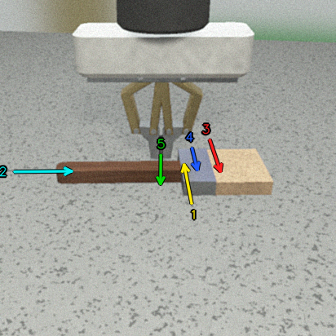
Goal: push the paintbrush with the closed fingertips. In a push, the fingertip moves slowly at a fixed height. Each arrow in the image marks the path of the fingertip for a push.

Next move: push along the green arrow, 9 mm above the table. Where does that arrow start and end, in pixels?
From [160, 154] to [160, 183]

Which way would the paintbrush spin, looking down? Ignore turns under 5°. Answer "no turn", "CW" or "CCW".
CCW
